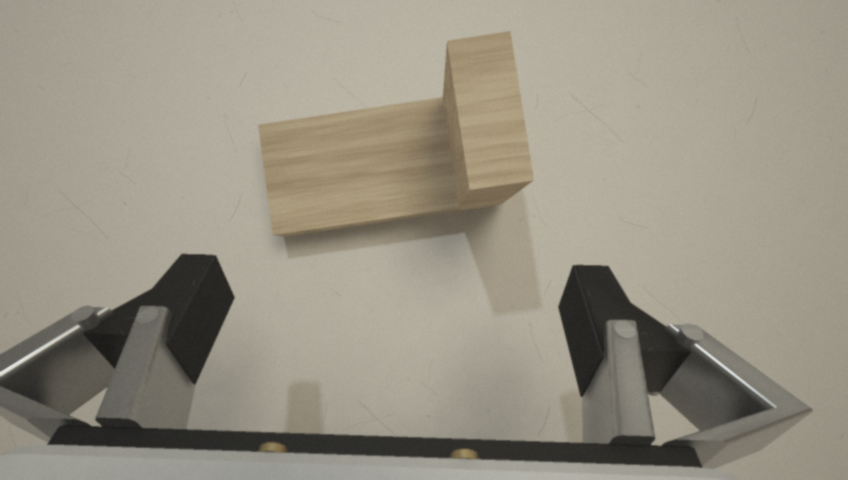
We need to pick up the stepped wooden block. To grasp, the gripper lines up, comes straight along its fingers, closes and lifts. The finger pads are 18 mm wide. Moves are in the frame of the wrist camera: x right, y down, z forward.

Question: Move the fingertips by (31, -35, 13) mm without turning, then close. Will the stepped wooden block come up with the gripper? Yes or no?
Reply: Yes

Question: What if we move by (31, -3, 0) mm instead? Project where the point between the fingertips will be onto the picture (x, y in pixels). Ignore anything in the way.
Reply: (504, 272)

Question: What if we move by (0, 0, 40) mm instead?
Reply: (401, 271)

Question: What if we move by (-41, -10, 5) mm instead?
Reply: (258, 246)

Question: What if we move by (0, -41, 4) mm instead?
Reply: (395, 143)

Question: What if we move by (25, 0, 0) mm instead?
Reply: (481, 281)

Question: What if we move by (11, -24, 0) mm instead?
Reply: (434, 197)

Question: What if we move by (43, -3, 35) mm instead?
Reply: (519, 265)
